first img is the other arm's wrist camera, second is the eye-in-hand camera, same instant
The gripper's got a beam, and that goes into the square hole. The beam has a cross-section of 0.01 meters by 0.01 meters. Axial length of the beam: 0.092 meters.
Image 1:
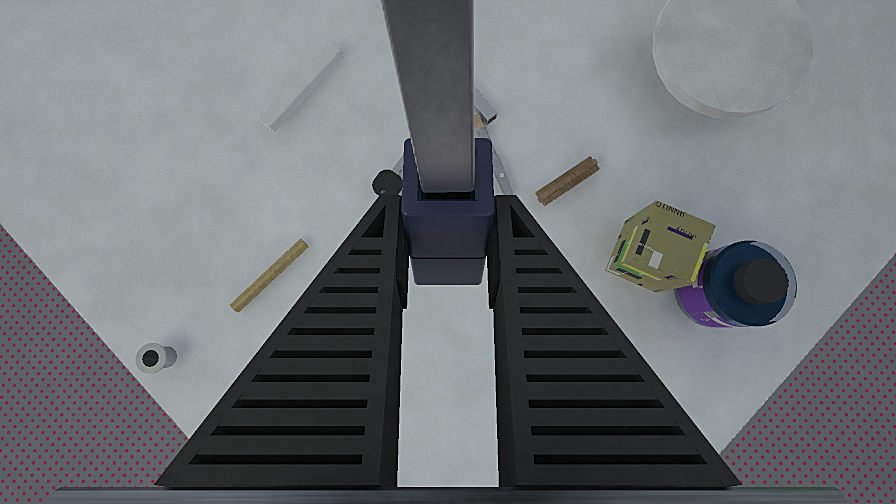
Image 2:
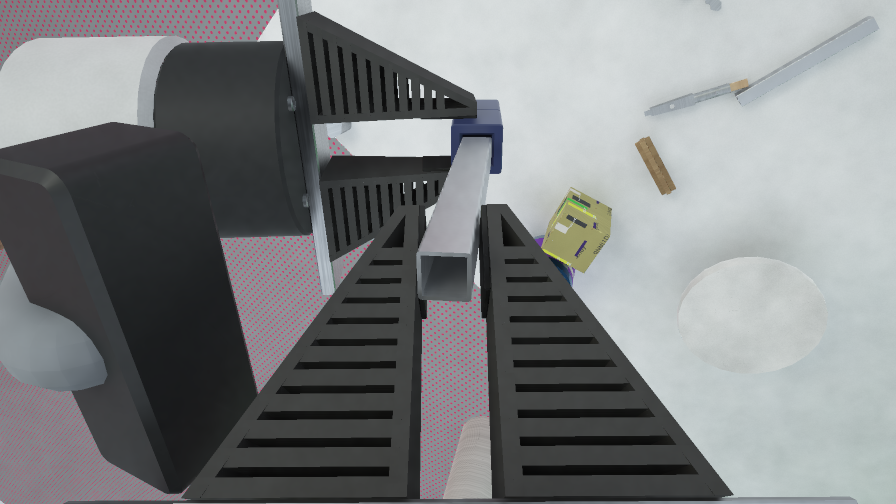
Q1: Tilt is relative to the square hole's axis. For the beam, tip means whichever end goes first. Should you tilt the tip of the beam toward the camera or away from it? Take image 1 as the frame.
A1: toward
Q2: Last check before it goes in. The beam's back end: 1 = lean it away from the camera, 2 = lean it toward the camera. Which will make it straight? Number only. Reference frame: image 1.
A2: 1
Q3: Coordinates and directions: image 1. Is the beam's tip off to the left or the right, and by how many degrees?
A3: The right, 2.8°
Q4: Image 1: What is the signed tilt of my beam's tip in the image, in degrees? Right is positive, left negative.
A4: 2.8°
